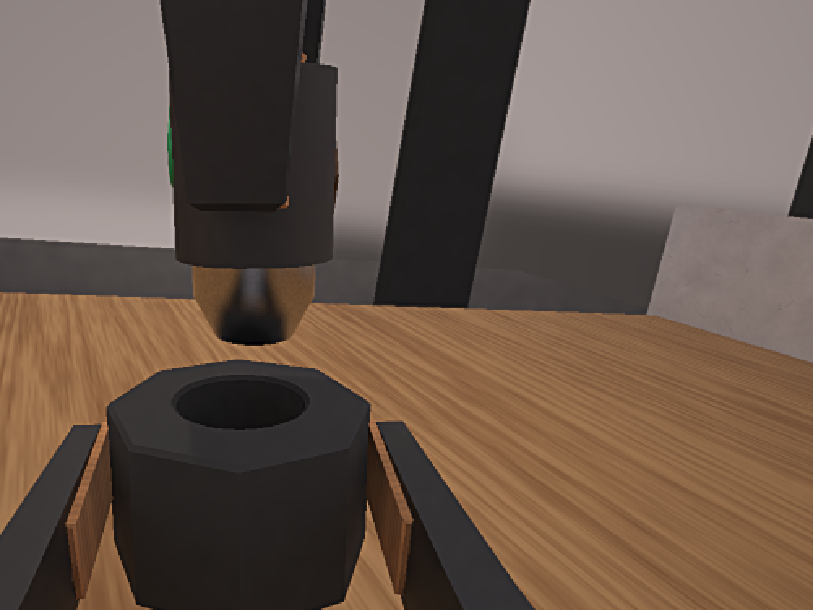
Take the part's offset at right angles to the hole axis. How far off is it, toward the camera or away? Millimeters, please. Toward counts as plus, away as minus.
-9.1 mm

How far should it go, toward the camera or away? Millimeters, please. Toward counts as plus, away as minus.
+9.1 mm

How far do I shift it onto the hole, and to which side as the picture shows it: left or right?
3.0 mm to the left

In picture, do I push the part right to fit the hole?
No

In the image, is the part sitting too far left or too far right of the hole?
Right
